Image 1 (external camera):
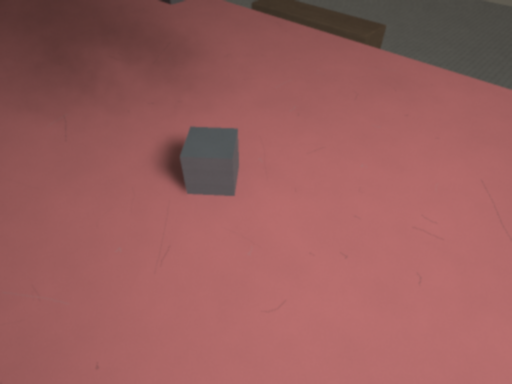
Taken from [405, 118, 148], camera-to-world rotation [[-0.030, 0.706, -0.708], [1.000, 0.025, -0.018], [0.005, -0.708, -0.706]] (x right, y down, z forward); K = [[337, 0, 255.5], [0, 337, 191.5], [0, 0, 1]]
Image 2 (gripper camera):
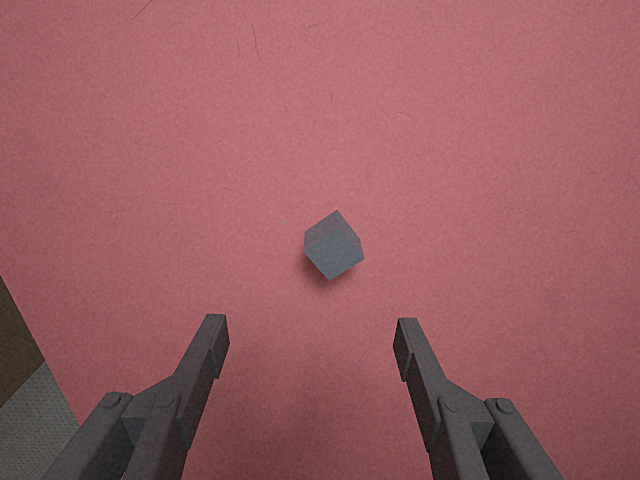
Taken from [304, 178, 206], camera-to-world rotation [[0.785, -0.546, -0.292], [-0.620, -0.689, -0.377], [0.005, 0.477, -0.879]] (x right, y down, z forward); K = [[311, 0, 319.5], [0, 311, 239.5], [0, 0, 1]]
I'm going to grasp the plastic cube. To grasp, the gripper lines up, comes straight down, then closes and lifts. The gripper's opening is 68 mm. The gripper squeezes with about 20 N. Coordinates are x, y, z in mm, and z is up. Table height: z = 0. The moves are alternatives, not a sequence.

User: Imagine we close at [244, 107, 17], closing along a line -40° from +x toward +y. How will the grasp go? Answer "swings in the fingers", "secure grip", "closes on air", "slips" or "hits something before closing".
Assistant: slips

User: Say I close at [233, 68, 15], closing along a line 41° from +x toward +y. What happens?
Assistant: A finger hits the plastic cube on the way in.

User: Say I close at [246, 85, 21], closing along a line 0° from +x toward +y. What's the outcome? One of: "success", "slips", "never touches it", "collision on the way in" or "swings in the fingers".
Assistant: success

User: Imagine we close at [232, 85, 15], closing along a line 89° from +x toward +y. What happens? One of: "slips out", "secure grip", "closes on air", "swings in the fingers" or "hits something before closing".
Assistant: secure grip

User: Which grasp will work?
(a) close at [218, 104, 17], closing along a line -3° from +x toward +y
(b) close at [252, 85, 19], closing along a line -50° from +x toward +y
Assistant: (b)
